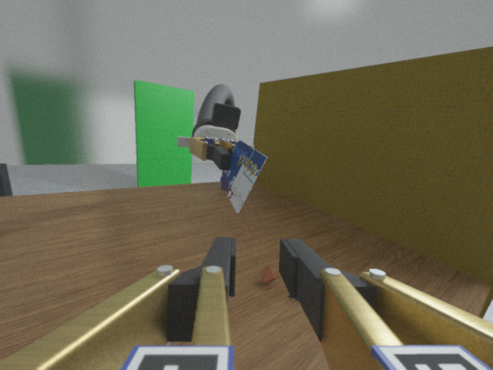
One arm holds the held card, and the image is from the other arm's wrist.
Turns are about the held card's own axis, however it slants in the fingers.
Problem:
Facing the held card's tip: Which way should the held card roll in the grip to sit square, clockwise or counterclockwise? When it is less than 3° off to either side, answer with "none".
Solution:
Counterclockwise
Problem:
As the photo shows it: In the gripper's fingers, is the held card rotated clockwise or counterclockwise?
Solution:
Clockwise
